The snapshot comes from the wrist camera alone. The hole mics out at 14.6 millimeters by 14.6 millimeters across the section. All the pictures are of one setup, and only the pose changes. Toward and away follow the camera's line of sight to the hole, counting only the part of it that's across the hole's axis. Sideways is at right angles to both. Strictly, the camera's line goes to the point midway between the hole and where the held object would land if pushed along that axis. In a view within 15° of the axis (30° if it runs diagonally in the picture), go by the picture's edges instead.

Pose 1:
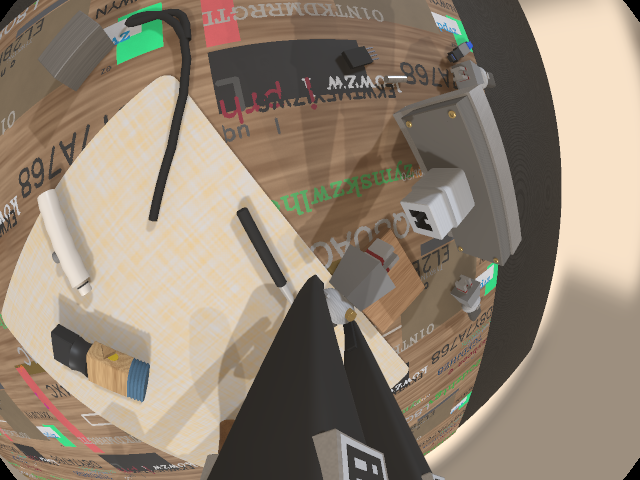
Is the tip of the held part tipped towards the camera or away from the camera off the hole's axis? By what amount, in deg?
Towards, 2.9 degrees
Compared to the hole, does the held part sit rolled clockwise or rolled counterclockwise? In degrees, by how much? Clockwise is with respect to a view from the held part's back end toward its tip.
Clockwise, 12.5 degrees
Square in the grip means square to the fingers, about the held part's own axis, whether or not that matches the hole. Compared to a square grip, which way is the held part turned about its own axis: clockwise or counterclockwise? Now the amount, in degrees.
Clockwise, 22.1 degrees
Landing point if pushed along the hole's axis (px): (419, 218)

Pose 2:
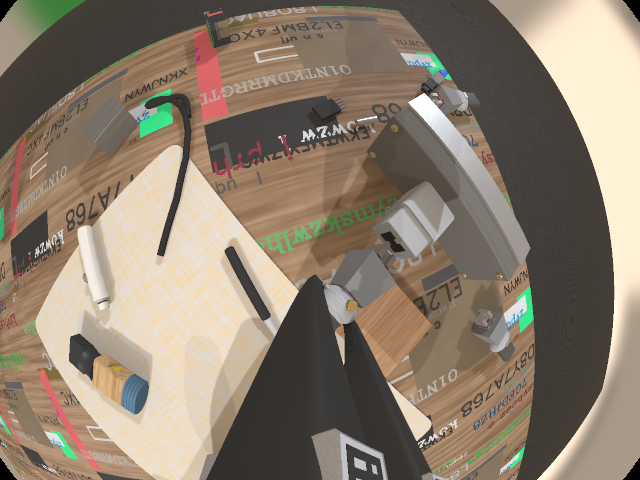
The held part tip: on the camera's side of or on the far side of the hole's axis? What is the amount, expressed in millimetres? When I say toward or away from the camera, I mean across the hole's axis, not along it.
Far side, 9.2 mm
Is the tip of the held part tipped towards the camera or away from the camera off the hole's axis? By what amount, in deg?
Away, 9.4 degrees
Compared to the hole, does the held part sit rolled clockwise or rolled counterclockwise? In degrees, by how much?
Clockwise, 12.7 degrees
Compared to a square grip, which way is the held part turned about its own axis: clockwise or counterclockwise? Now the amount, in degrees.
0.0 degrees
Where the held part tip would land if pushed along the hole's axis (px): (389, 247)

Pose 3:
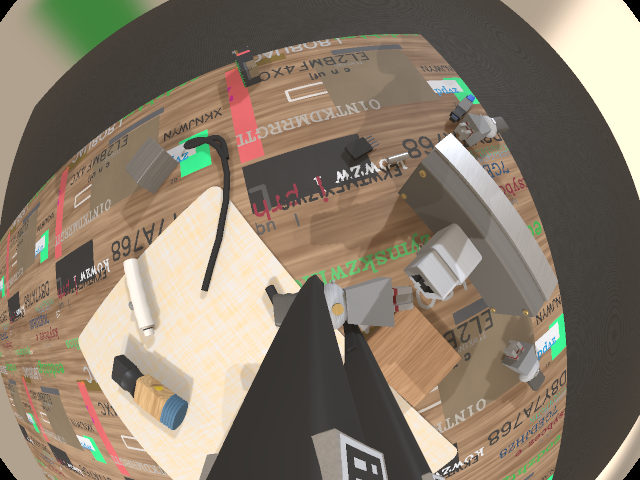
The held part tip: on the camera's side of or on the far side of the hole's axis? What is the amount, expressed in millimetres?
Camera's side, 6.6 mm
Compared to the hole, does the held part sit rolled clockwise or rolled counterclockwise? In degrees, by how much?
Clockwise, 3.6 degrees
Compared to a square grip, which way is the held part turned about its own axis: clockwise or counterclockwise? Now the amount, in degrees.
Counterclockwise, 23.0 degrees
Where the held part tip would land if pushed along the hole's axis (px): (424, 281)

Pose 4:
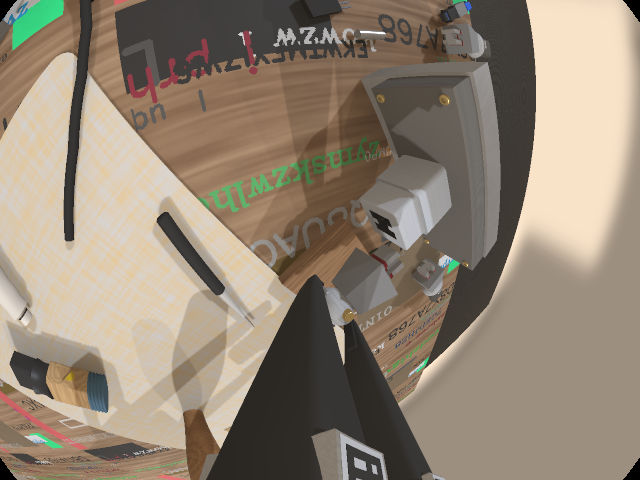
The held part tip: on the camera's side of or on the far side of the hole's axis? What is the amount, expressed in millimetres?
Far side, 21.2 mm
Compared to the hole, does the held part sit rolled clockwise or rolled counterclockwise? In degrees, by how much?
Counterclockwise, 10.3 degrees
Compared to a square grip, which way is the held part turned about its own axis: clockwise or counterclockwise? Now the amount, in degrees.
Clockwise, 15.4 degrees
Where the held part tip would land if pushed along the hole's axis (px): (394, 254)

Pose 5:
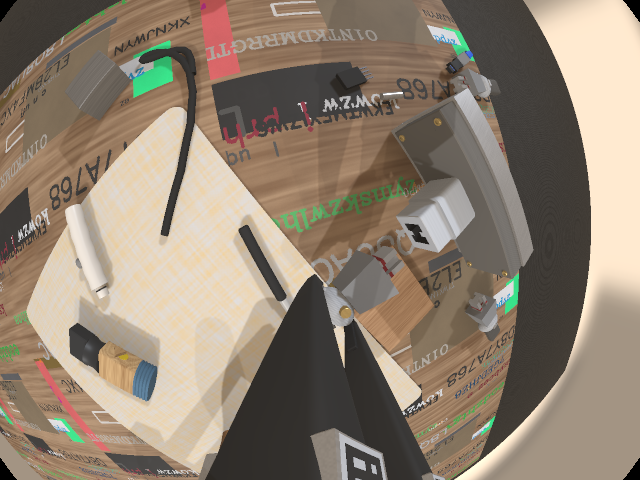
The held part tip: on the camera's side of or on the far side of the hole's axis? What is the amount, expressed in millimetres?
0.0 mm
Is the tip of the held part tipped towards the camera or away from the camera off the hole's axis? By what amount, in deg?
0.0 degrees
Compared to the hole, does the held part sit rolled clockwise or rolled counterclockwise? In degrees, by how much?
0.0 degrees
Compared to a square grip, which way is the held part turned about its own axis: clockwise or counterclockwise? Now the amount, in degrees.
0.0 degrees
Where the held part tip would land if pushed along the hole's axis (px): (416, 233)

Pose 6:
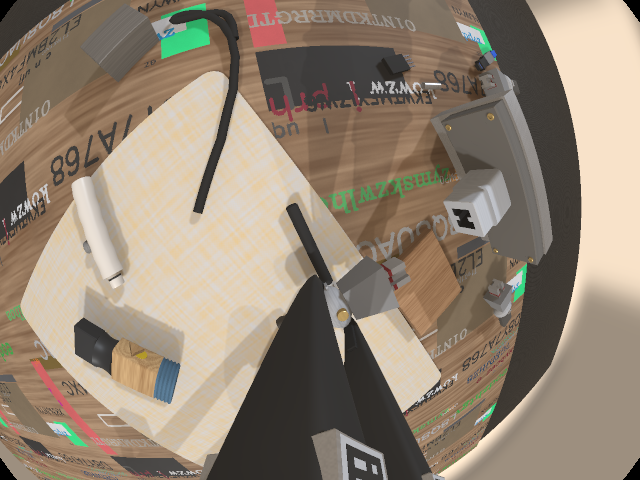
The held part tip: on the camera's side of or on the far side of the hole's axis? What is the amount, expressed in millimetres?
Far side, 3.0 mm
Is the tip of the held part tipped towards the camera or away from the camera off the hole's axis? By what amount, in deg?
Towards, 0.3 degrees
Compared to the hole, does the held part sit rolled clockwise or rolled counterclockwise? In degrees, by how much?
Counterclockwise, 4.0 degrees
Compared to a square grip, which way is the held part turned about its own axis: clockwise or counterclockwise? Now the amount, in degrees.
Counterclockwise, 0.6 degrees
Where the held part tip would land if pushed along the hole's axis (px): (455, 214)

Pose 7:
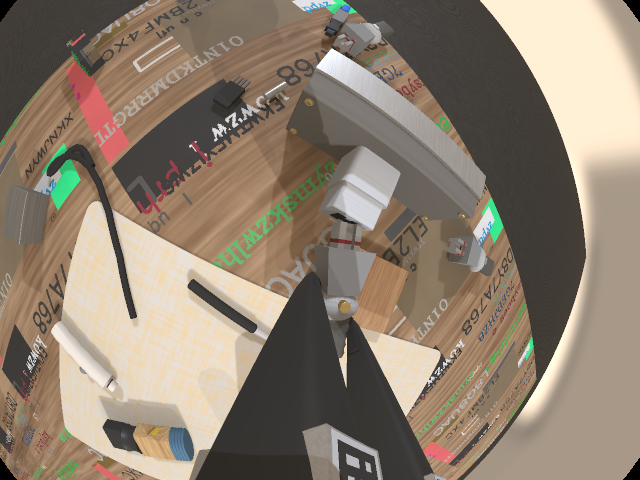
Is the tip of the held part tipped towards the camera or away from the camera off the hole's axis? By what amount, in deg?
Towards, 7.3 degrees
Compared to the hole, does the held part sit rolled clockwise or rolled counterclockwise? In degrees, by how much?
0.0 degrees
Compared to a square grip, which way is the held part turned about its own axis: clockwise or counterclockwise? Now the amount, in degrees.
Counterclockwise, 1.3 degrees
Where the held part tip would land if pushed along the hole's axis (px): (348, 220)

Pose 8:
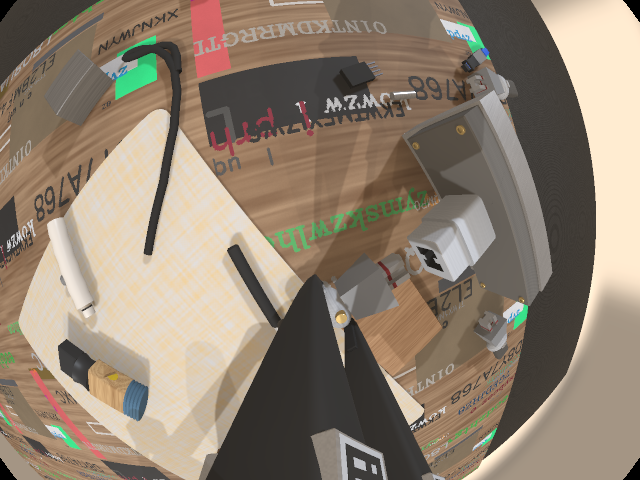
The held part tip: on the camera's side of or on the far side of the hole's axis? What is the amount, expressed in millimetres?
Far side, 10.1 mm
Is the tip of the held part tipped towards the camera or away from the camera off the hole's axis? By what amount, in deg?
Towards, 5.2 degrees
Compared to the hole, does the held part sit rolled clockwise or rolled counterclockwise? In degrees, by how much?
Clockwise, 3.1 degrees
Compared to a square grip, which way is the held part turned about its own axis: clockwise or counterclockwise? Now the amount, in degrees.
Clockwise, 2.7 degrees
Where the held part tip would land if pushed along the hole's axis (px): (415, 252)
